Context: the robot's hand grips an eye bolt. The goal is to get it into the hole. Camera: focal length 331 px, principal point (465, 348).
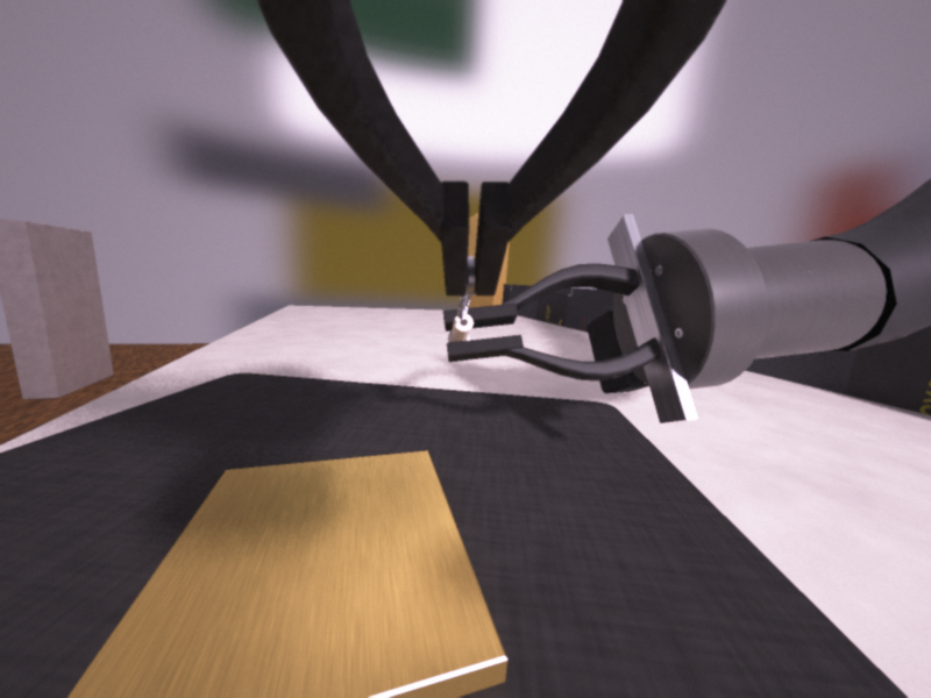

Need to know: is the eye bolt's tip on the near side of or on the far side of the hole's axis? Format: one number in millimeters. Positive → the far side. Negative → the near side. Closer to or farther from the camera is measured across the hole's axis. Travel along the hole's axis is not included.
-0.7
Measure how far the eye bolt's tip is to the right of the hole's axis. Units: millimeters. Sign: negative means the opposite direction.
-1.9
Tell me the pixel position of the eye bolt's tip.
(461, 315)
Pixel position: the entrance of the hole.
(463, 322)
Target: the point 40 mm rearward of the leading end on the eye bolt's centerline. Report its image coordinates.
(471, 268)
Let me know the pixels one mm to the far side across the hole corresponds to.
1.9
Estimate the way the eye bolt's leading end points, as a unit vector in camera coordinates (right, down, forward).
[-0.10, 0.31, 0.95]
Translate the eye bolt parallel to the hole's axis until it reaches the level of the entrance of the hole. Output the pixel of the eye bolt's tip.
(459, 322)
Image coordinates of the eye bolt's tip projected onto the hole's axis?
(465, 315)
